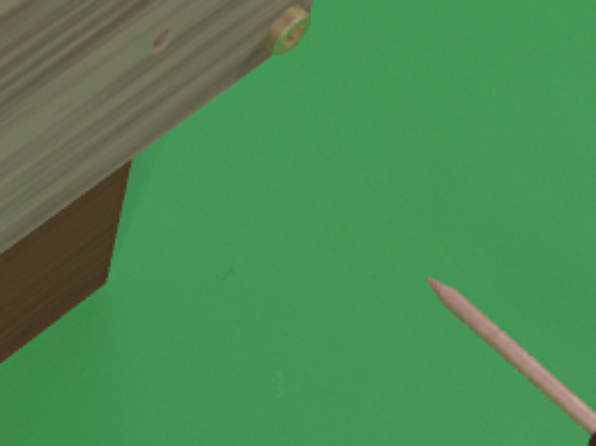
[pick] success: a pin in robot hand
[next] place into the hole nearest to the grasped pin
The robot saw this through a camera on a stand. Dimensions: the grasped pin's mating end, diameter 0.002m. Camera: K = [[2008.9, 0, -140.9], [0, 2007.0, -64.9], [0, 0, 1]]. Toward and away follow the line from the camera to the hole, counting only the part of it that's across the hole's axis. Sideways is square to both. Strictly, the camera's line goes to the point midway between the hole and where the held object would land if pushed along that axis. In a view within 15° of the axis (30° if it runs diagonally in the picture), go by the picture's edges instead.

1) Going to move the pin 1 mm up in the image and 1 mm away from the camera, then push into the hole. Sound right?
No. Swing the pin's tail end 2 degrees away from the camera, pivoting on its tip. Then make that move, and push it straight in.
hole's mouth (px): (162, 41)
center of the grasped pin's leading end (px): (426, 277)
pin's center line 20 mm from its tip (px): (584, 417)
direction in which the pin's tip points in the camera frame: [-0.61, -0.58, 0.54]
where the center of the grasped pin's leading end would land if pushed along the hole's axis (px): (154, 47)
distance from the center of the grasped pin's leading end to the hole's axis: 1 mm
